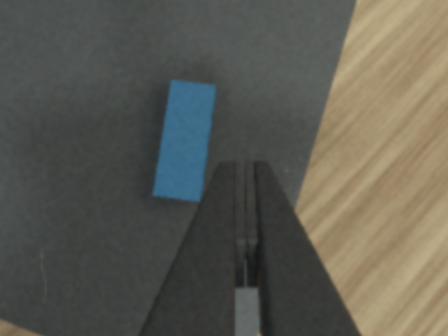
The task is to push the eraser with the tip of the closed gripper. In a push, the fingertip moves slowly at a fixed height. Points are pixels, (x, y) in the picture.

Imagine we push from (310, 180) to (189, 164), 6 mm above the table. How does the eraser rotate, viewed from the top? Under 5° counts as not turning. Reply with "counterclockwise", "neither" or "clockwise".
clockwise

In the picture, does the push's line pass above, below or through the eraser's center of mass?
Below it

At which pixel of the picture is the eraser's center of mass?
(185, 139)

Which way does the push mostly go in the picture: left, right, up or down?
left
